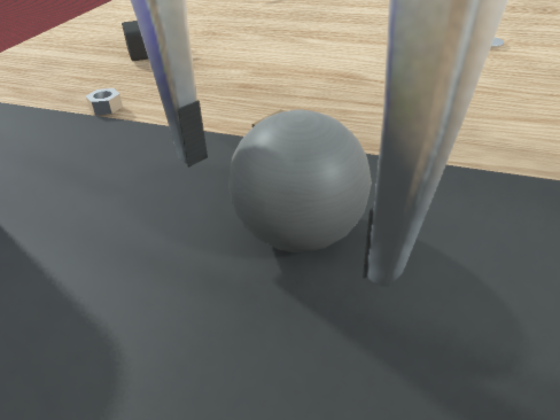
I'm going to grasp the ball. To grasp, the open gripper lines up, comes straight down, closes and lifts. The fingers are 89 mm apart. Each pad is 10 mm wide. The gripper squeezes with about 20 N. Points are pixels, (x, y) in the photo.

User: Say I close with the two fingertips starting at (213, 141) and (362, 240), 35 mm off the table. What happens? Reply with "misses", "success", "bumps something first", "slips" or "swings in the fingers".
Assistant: success
